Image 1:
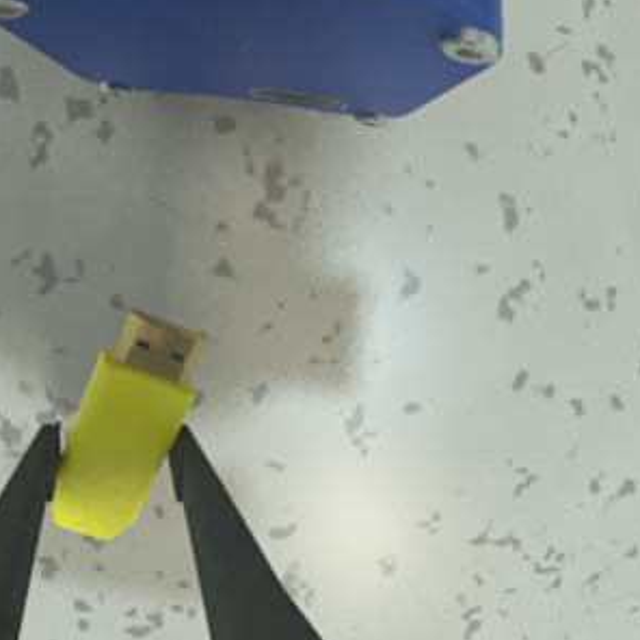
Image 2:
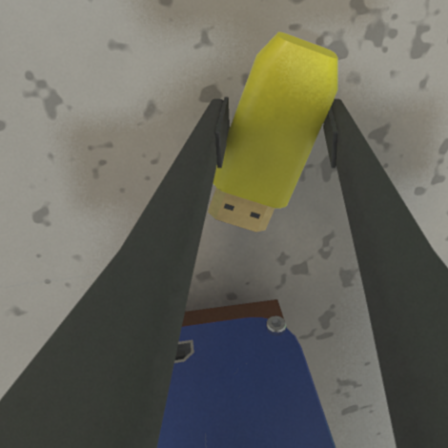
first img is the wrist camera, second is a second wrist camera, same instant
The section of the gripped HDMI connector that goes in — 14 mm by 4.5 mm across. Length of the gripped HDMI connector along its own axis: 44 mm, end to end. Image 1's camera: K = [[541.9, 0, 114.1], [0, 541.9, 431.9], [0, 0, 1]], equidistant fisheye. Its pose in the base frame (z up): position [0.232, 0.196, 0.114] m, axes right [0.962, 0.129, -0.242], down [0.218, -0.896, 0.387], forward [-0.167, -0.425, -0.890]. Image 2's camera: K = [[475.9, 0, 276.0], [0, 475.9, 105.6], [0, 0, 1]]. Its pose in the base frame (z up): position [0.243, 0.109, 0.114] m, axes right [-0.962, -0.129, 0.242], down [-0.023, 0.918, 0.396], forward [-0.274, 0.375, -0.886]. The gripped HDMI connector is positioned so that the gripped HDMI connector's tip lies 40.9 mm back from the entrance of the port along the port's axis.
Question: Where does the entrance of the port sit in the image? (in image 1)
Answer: (299, 97)

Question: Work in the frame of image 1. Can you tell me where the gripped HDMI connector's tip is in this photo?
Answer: (169, 324)

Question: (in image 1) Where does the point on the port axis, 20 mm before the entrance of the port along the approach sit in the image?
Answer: (287, 215)

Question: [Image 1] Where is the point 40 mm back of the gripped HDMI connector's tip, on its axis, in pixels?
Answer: (90, 506)

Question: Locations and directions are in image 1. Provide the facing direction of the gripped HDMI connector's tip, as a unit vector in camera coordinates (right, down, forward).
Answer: [0.35, -0.83, -0.44]

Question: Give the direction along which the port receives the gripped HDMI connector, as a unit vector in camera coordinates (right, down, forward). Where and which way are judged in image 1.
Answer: [0.08, -0.91, -0.42]

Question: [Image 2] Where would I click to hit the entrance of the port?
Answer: (163, 354)

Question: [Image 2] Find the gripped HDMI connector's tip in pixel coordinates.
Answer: (236, 220)

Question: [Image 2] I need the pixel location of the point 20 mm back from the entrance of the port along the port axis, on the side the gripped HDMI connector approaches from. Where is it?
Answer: (161, 295)

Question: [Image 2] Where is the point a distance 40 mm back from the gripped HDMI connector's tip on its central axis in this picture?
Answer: (300, 63)

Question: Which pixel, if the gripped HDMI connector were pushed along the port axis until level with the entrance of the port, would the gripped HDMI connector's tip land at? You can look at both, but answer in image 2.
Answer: (229, 348)

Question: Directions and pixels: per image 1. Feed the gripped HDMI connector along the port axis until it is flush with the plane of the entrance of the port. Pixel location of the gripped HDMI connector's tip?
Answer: (192, 83)

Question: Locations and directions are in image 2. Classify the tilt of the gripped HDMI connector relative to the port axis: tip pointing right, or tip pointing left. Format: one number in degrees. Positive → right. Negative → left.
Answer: -16

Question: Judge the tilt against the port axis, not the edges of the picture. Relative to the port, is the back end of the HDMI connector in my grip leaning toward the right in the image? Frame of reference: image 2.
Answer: Yes

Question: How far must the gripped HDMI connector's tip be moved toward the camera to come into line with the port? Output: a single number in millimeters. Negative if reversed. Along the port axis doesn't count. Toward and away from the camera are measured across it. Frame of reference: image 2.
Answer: +0.5

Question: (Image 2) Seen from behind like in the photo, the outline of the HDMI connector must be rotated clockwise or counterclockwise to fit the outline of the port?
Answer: counterclockwise

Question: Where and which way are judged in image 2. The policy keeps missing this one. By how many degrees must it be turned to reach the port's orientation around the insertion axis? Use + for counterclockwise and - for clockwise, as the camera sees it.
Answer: 14°

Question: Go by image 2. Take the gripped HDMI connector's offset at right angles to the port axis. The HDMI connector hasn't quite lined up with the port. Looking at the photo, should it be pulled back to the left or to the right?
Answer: It should be pulled back to the left.

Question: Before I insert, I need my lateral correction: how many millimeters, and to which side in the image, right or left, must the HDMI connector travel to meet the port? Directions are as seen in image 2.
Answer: 17.2 mm, left

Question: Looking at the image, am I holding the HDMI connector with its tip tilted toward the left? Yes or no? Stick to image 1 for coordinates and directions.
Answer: No
